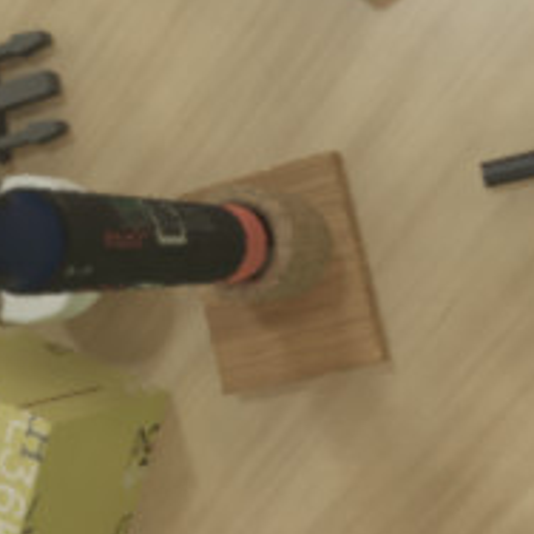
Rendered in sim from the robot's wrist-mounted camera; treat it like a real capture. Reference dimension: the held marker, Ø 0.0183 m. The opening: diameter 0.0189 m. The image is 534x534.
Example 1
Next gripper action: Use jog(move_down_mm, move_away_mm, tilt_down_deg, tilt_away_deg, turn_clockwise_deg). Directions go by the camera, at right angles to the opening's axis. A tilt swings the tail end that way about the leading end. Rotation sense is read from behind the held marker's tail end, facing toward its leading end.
jog(0.0, 0.0, 0, 0, 0)

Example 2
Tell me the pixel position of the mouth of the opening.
(235,244)

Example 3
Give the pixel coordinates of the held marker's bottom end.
(231,244)

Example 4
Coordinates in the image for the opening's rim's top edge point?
(236,205)

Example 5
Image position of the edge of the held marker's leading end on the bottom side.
(231,278)

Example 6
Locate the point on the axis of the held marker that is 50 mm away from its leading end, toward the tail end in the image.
(136,243)

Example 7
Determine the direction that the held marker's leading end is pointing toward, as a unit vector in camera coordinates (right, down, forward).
[0.45, 0.00, 0.89]

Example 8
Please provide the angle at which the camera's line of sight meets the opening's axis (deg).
22 degrees

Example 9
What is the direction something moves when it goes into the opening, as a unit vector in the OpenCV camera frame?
[0.45, 0.00, 0.89]

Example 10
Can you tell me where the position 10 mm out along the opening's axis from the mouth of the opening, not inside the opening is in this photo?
(219,244)

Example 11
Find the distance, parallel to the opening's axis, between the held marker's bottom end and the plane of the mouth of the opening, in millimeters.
2.7 mm

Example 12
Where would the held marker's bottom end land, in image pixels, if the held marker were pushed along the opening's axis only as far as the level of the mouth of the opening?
(235,244)

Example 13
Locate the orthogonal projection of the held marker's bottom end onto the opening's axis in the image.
(231,244)
